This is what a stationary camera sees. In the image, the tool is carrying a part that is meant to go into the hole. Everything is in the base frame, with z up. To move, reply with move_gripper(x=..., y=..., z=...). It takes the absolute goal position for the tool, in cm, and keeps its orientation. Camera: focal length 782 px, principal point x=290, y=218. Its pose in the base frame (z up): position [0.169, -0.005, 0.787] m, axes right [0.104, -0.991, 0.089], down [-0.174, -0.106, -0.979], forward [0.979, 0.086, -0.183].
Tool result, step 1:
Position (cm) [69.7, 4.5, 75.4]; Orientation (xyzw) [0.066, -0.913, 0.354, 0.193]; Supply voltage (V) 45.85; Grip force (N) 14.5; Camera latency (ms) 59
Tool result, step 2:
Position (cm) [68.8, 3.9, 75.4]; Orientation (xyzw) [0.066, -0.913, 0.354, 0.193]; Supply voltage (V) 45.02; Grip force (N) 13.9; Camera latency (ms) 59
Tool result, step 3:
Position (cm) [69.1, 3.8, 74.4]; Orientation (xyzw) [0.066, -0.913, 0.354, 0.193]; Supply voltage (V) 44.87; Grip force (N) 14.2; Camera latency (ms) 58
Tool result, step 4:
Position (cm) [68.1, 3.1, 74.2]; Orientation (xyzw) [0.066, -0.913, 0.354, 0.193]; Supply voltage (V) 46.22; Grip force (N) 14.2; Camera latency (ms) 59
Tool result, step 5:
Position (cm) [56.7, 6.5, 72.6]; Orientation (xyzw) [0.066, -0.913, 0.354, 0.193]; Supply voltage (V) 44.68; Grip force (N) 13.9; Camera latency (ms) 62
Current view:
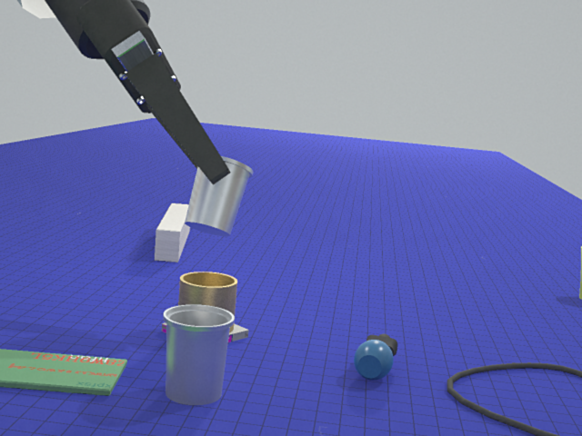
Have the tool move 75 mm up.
move_gripper(x=56.7, y=6.5, z=80.1)
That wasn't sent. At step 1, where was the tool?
[69.7, 4.5, 75.4]
